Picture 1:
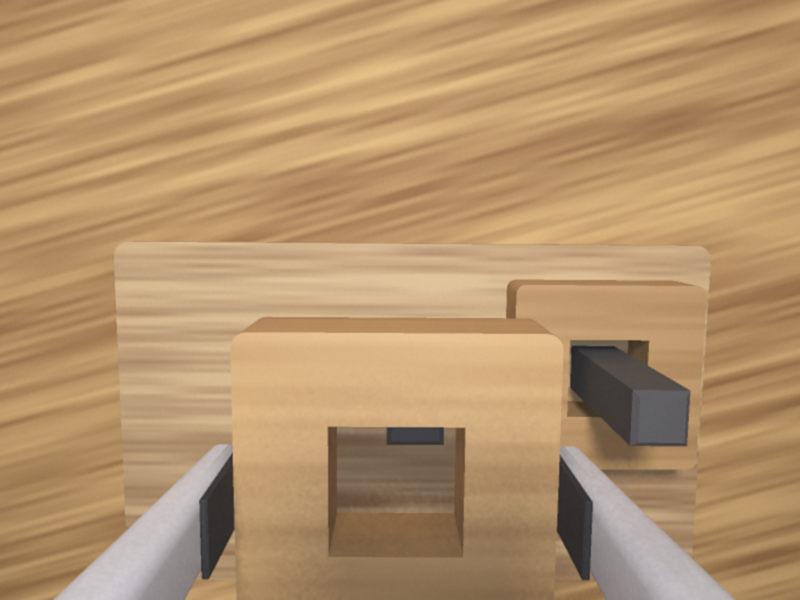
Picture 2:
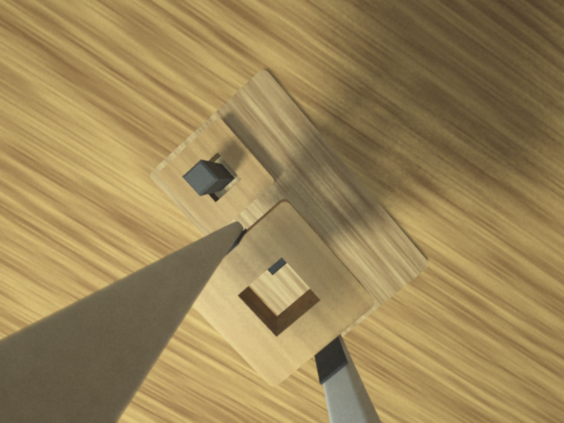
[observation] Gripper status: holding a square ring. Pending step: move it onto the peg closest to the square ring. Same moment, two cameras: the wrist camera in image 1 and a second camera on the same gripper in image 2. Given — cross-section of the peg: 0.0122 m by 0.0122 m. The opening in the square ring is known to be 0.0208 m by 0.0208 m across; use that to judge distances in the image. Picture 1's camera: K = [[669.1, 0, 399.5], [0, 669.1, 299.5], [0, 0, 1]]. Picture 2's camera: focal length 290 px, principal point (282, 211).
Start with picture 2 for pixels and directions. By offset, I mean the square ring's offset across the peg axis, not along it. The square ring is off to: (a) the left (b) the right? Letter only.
b
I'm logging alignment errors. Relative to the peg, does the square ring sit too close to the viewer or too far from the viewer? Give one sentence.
It sits too far from the viewer.
